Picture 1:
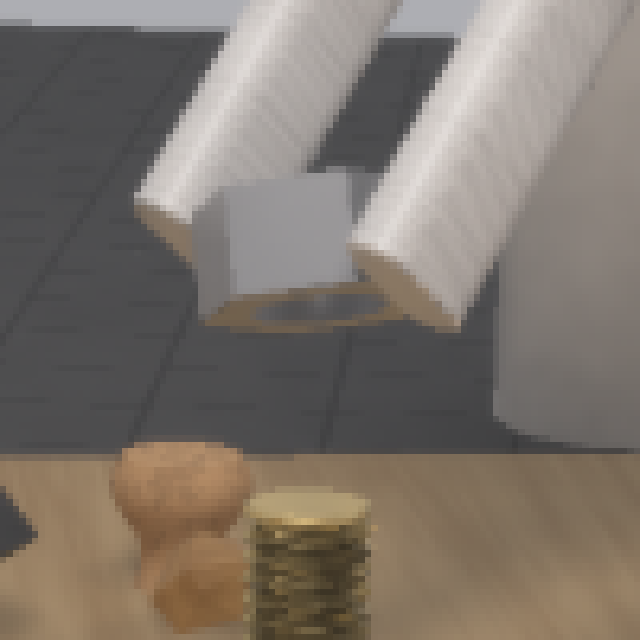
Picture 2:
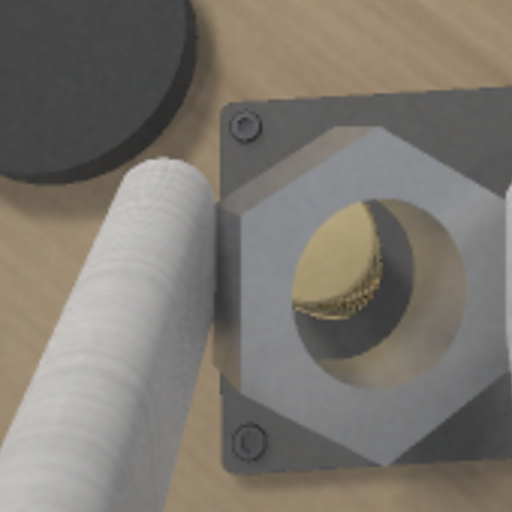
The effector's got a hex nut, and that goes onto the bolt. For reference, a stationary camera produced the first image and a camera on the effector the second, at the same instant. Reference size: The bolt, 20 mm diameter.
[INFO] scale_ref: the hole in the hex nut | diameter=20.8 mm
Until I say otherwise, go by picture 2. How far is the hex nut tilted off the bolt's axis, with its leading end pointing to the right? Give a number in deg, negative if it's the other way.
-20
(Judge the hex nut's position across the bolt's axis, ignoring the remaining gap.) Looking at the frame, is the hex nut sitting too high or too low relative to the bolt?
Too low
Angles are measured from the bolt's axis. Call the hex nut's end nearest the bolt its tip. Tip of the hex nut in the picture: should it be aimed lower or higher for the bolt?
lower
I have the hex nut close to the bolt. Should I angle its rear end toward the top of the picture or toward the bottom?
Top
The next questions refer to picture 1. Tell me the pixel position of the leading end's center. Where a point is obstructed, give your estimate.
[320, 309]
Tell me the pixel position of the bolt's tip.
[308, 503]
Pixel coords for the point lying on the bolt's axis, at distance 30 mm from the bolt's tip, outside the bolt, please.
[311, 305]
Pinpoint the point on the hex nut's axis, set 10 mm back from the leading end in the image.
[314, 243]
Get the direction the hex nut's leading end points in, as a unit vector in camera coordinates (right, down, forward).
[0.10, 0.99, -0.10]
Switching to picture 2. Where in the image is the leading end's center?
[337, 274]
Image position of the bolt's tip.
[312, 238]
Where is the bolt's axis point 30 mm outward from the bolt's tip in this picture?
[295, 213]
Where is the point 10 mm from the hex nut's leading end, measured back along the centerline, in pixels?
[362, 284]
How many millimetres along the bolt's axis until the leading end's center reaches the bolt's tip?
27.8 mm
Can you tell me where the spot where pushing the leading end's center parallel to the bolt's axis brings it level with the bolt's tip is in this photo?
[347, 288]
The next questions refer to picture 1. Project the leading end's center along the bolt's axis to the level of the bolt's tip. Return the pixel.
[317, 489]
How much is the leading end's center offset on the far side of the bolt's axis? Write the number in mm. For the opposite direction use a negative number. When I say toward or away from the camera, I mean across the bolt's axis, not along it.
8.9
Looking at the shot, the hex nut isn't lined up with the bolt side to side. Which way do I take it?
Left
